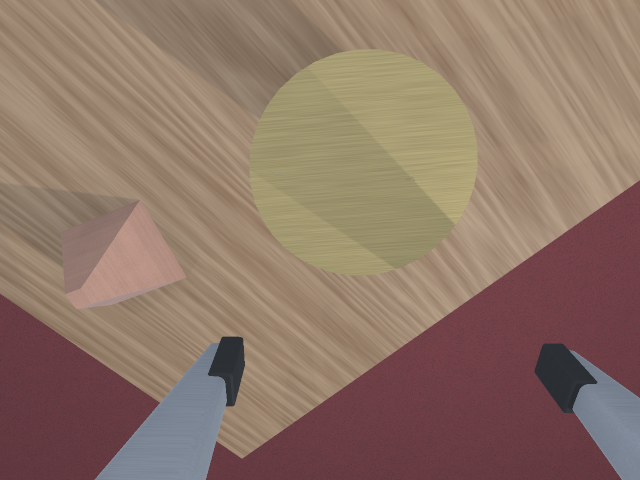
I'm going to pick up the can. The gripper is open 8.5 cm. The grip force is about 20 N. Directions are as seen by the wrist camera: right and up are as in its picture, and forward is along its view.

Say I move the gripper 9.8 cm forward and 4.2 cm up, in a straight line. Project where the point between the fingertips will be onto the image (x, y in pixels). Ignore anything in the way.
(357, 223)

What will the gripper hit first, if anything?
The can

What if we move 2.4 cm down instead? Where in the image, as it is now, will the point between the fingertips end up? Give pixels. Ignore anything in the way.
(391, 437)
